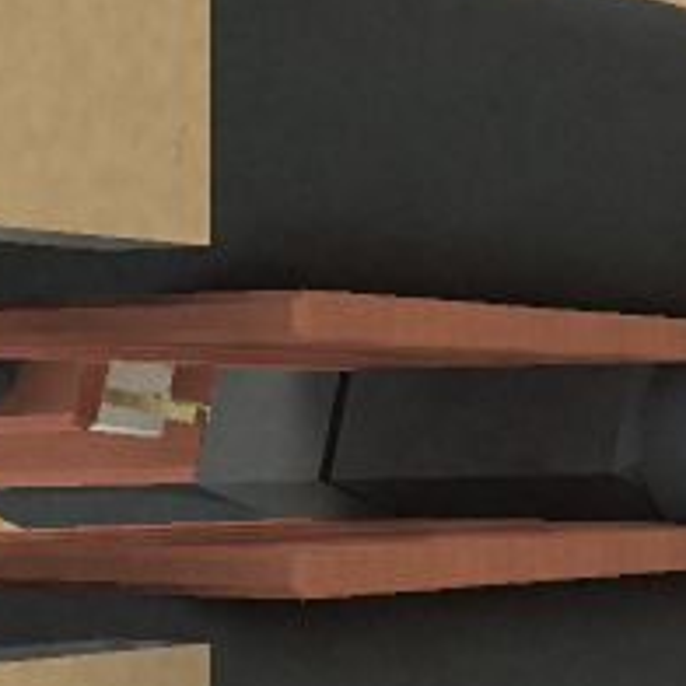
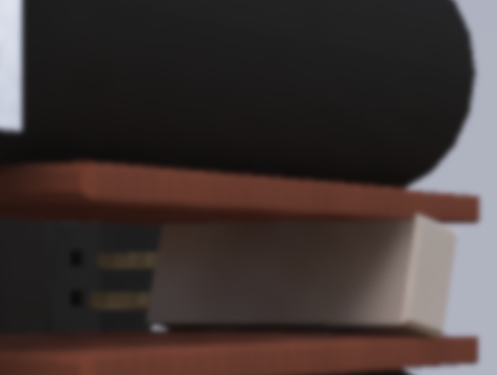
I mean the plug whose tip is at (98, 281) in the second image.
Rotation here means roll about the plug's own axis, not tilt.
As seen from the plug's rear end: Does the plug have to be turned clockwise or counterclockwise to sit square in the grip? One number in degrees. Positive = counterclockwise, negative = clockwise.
13
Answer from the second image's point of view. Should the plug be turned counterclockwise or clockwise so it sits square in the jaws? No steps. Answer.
Counterclockwise
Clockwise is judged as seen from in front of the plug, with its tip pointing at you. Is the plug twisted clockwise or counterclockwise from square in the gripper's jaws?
Counterclockwise
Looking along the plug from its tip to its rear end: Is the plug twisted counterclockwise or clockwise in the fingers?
Counterclockwise
